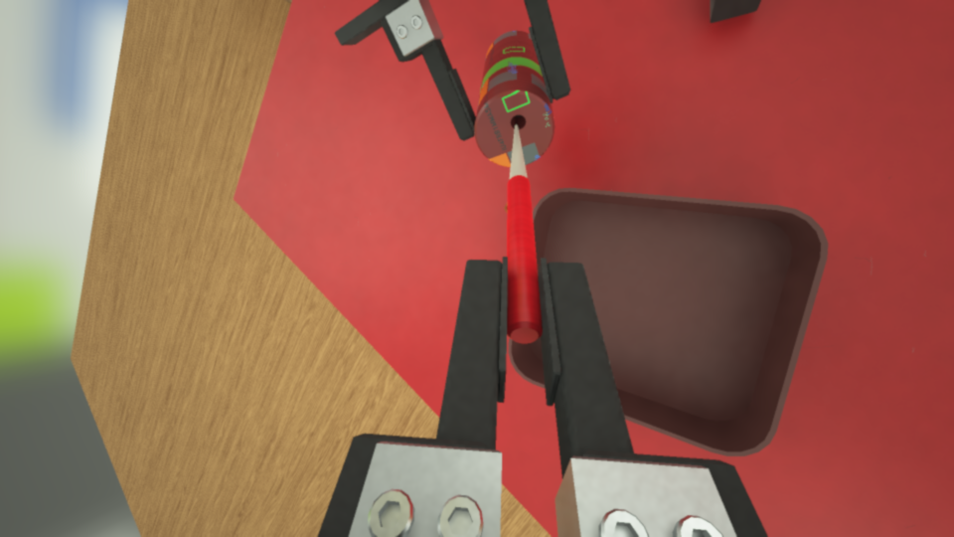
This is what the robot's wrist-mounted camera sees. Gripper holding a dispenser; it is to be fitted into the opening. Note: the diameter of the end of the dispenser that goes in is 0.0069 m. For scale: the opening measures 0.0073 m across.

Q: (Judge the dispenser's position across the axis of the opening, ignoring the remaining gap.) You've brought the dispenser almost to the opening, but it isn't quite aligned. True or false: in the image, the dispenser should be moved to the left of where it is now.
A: False
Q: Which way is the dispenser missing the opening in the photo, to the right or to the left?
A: It's missing it to the left.
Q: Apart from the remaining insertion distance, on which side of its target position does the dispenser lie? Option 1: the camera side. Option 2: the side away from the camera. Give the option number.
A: 2
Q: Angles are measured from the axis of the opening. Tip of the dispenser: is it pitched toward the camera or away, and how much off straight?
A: Away, 6.4°
